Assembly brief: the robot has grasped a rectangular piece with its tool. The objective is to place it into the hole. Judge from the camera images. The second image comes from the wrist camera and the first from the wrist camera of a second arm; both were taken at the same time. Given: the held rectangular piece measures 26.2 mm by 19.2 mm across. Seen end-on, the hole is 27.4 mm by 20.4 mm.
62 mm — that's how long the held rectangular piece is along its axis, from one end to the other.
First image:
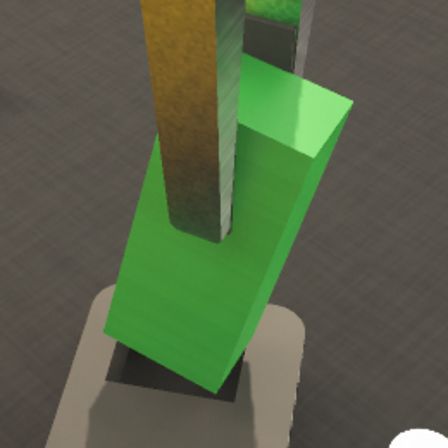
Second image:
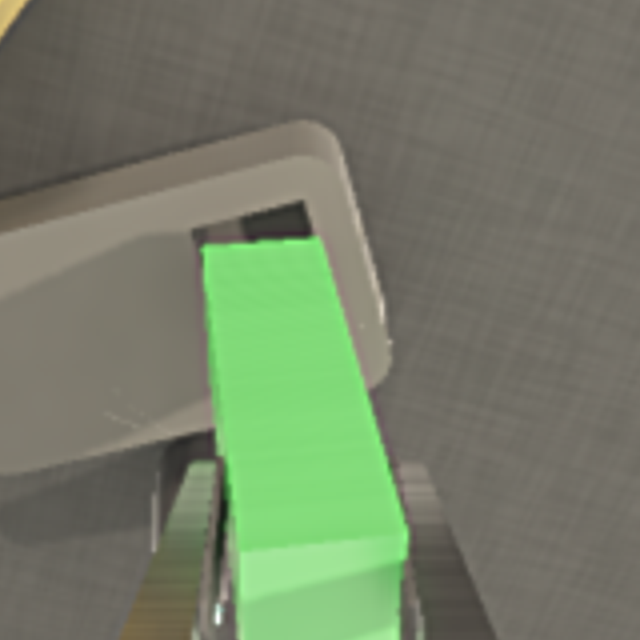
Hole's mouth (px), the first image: (178, 353)
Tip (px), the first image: (178, 334)
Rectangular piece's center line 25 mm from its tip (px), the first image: (208, 250)
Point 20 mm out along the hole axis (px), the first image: (178, 292)
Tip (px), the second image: (262, 307)
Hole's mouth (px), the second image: (268, 284)
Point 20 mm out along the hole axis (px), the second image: (264, 339)
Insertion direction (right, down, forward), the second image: [0.01, -0.39, 0.92]
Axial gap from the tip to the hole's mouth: 7.8 mm
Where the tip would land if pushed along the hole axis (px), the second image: (264, 287)
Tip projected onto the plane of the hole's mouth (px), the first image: (178, 357)
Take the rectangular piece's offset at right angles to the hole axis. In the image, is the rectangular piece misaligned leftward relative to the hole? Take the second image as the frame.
Yes
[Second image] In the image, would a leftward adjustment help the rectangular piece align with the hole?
No
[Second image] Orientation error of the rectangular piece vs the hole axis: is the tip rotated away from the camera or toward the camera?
Toward
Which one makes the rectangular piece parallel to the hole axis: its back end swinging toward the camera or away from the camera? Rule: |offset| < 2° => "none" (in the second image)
Toward
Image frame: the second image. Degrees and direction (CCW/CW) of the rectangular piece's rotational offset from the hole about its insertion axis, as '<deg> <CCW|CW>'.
15 CW
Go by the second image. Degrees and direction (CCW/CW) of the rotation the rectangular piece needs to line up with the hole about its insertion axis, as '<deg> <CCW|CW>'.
15 CCW
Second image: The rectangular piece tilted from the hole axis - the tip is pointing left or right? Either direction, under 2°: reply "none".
Left
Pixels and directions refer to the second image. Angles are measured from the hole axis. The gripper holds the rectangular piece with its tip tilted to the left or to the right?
The tip is tilted to the left.
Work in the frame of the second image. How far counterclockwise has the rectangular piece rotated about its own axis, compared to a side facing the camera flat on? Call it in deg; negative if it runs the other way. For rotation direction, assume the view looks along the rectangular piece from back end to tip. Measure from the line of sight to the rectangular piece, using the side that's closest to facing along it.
-8
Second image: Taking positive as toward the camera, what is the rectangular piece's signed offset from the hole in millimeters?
-0.6 mm
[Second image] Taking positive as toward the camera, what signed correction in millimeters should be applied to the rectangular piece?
+0.6 mm
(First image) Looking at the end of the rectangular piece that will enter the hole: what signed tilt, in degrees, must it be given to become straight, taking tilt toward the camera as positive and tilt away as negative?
-3°
